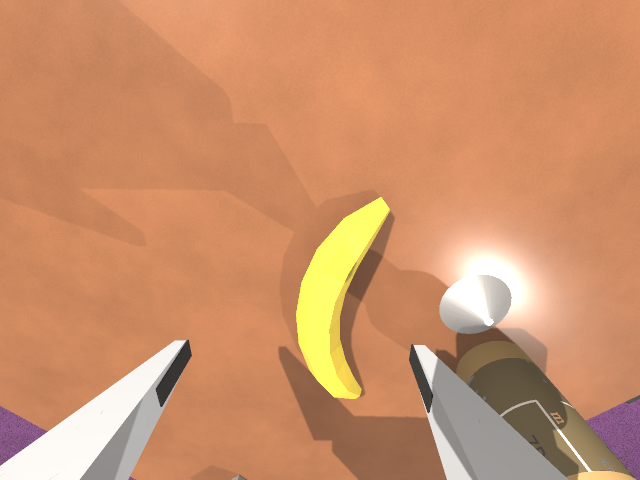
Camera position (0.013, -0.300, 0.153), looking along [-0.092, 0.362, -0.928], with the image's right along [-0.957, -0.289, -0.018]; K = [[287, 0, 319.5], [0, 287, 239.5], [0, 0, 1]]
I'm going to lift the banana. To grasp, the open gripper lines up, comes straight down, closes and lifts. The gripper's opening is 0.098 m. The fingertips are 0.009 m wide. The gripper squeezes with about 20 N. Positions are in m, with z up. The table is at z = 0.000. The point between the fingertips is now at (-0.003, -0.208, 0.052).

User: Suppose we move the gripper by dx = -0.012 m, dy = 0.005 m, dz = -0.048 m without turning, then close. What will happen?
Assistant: It's held firmly, and lifts cleanly.

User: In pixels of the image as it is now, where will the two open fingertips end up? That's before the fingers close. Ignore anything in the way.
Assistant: (243, 302) and (404, 305)

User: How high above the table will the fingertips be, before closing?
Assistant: 0.004 m
